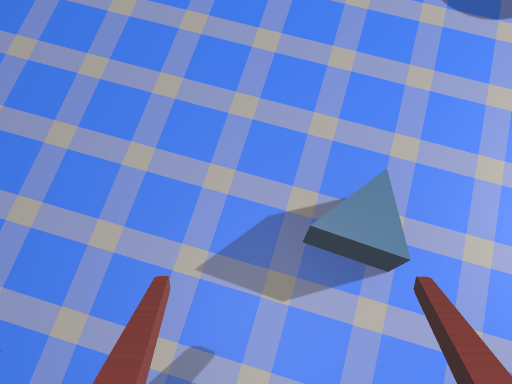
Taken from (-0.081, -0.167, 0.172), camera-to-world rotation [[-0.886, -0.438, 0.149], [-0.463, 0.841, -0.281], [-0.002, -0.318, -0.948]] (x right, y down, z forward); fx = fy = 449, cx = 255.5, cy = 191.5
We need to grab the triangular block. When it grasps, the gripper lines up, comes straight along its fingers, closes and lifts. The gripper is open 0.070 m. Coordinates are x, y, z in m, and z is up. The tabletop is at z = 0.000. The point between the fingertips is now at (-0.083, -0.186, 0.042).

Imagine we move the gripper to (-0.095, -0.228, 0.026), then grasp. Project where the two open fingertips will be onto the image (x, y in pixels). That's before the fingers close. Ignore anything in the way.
(272, 195) and (477, 195)

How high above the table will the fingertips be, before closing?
0.026 m

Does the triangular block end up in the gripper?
No
